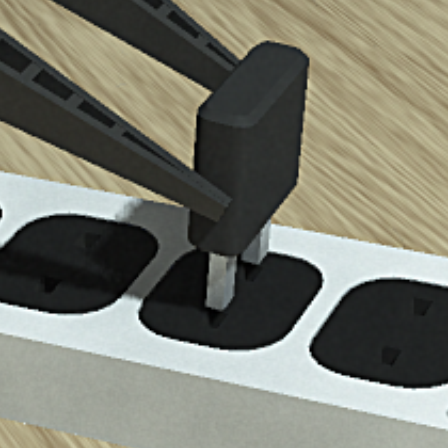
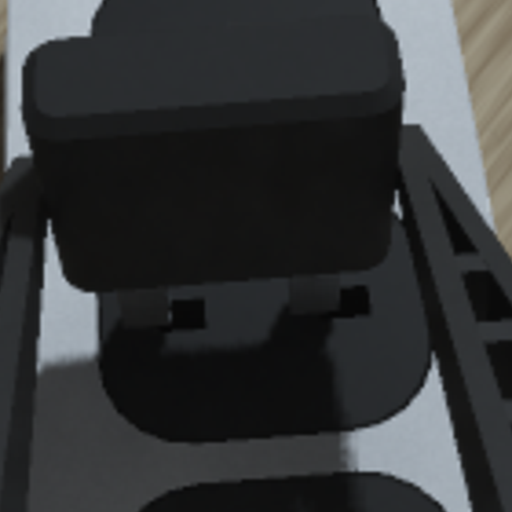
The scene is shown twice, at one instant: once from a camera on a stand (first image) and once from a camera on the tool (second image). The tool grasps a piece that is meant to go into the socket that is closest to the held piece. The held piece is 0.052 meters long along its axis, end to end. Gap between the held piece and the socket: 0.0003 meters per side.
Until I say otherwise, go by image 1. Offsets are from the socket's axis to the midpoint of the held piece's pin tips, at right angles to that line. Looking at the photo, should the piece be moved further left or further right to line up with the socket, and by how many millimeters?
Further left, 1.3 mm
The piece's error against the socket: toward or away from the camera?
Away
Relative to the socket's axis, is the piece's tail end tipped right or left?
right
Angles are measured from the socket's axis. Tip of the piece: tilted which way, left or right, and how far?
4° to the left
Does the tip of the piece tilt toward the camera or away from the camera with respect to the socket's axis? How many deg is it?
away, 2°
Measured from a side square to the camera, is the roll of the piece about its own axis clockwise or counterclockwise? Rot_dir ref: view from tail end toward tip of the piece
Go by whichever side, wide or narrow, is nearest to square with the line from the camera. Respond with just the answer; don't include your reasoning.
clockwise
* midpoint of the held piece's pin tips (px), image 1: (237, 280)
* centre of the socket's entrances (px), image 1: (231, 295)
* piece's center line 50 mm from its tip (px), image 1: (254, 85)
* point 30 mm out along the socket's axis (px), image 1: (231, 178)
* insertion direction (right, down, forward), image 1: [0.02, 0.91, 0.41]
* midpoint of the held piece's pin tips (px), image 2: (230, 308)
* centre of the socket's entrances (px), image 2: (262, 308)
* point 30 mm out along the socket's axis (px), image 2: (259, 202)
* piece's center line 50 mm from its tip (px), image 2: (211, 77)
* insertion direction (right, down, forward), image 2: [0.04, 0.53, 0.85]
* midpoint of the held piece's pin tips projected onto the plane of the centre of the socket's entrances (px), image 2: (230, 312)
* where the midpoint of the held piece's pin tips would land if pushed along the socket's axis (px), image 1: (237, 286)
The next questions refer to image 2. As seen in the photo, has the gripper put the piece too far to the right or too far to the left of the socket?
It has put it too far to the left.
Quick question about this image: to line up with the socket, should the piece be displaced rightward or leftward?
It should be displaced rightward.
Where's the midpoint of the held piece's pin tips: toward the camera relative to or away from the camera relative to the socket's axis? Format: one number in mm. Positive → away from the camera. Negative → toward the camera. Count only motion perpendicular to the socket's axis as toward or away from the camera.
-0.4
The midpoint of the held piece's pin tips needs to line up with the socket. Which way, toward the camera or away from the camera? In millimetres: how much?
away, 0.4 mm
